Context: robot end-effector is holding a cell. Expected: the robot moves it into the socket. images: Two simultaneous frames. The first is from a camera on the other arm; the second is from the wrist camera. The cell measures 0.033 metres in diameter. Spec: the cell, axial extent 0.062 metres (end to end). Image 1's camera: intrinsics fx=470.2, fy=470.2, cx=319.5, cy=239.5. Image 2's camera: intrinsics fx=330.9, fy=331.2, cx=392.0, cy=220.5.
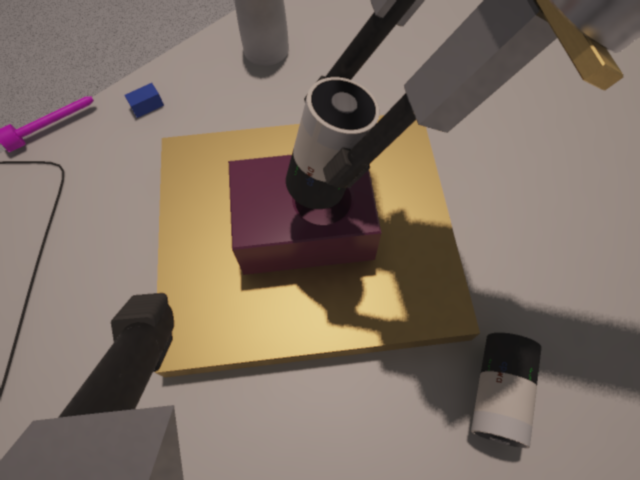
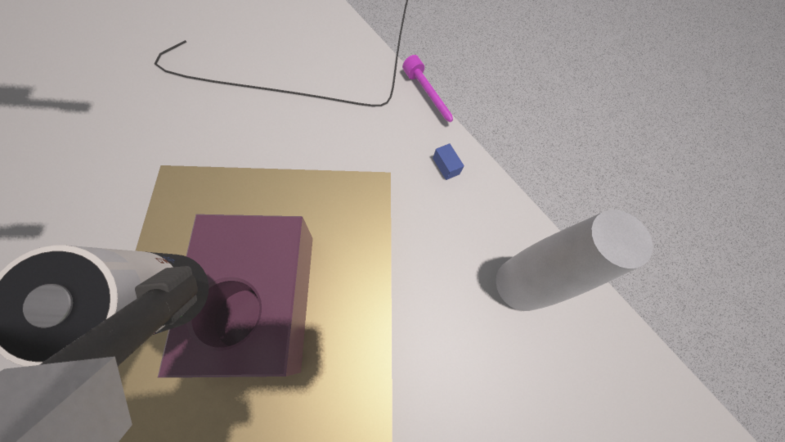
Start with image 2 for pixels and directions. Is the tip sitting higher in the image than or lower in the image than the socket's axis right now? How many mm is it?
higher, 2.2 mm
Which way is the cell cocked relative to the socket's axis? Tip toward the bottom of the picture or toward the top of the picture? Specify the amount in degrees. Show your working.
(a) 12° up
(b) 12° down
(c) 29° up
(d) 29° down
Tip at (170, 290)
50 mm back along its center line: (82, 301)
If it were straight, that would be at (83, 262)
The difference has a component of 39.4 px toward the bottom of the picture
At about 3.68 px/mm, that's 39.4 / 3.68 = 10.7 mm
Its tail end leans asin(10.7 / 50) = 12° that way, so its tip points toward the top of the picture
Answer: a
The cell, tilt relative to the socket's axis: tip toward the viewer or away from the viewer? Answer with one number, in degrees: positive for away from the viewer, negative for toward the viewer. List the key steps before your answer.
Tip at (170, 290)
50 mm back along its center line: (82, 301)
If it were straight, that would be at (83, 262)
The difference has a component of 17.8 px toward the viewer
At about 3.1 px/mm, that's 17.8 / 3.1 = 5.7 mm
Its tail end leans asin(5.7 / 50) = 7° that way, so its tip points away from the viewer
Answer: 7
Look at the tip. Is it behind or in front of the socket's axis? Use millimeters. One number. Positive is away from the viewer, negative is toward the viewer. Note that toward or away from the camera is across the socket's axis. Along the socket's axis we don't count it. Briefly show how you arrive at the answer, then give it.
Image 2: tip at (170, 290), socket at (224, 312)
Image 1: tip at (315, 184), socket at (323, 198)
Let g be the gap along the axis, d the offset away from image 2's camera, and s the offset downward in image 2
s ≈ -2.2 mm
In image 2 it looks 25.0 mm out along the axis: 0.39 g + 0.92 d + 0.01 s = 25.0
In image 1 it looks 7.6 mm out along the axis: 0.5 g - 0.85 d - 0.16 s = 7.6
Solving: g = 35.3 mm, d = 12.2 mm
Answer: 12.2
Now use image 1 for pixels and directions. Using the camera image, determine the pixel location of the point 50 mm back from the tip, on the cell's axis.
(337, 121)
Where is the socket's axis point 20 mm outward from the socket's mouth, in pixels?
(322, 181)
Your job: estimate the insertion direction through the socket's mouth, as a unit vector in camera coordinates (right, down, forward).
[0.01, 0.42, 0.91]
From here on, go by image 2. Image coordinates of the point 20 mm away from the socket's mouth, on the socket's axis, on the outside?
(208, 307)
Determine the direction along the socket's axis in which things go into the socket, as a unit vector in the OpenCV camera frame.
[-0.07, 0.37, 0.92]
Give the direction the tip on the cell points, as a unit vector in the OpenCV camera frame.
[-0.12, 0.14, 0.98]
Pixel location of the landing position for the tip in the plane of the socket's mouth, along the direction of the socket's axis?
(205, 302)
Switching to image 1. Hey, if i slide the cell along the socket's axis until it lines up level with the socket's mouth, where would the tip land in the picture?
(316, 214)
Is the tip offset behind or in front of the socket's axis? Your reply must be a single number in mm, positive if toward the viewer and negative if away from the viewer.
11.6
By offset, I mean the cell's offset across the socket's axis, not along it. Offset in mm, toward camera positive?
11.6 mm
